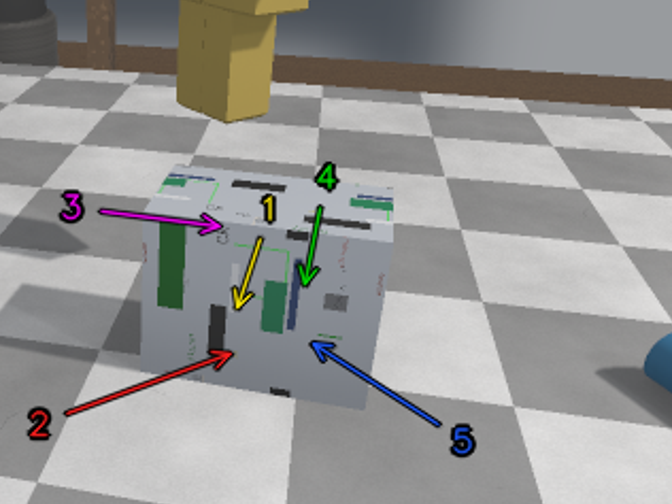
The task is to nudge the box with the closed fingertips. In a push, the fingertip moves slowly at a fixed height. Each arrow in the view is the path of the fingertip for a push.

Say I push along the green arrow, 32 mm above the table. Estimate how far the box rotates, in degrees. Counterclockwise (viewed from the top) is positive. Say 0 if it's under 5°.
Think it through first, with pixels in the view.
The push goes from [320, 207] to [305, 284].
In the view, it goes mostly down.
The center of mass is at [265, 281]. Projected to the push's height, it's at [267, 260].
The push's line passes right of the center of mass.
Pushing down, right of the center of mass, turns it clockwise.
Answer: -44
